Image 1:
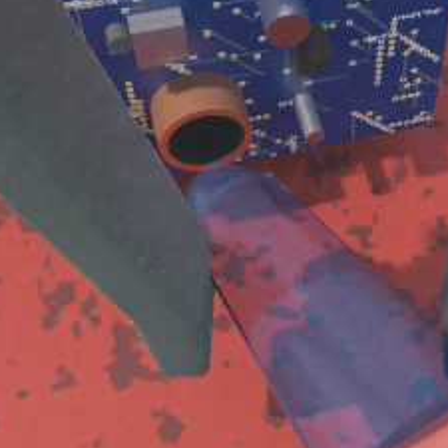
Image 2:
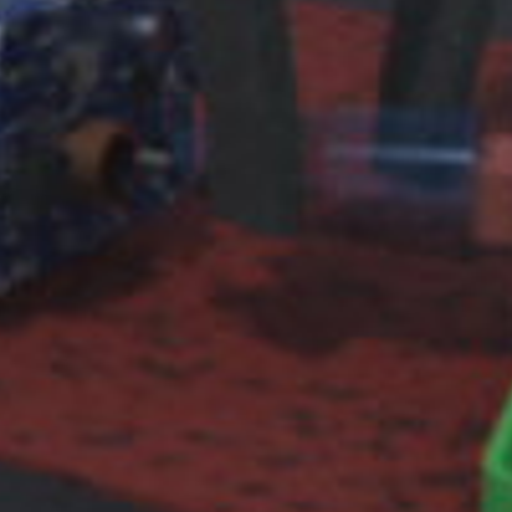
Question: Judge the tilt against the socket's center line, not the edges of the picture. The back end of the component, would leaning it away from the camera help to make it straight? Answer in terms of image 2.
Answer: No
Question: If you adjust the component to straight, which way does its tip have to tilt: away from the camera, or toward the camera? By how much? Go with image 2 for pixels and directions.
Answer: Away from the camera, 19 degrees
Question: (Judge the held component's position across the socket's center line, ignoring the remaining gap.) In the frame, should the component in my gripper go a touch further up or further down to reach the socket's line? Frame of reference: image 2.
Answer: down
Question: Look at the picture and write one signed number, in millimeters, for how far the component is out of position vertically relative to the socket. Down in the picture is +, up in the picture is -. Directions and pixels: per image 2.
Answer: -3.9 mm
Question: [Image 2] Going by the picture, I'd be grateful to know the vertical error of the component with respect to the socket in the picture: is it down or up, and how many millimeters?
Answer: Up, 3.9 mm
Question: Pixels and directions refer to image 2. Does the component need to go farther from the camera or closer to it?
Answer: Farther from the camera, by 3.0 mm.
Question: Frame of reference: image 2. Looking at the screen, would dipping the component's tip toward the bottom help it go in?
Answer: No
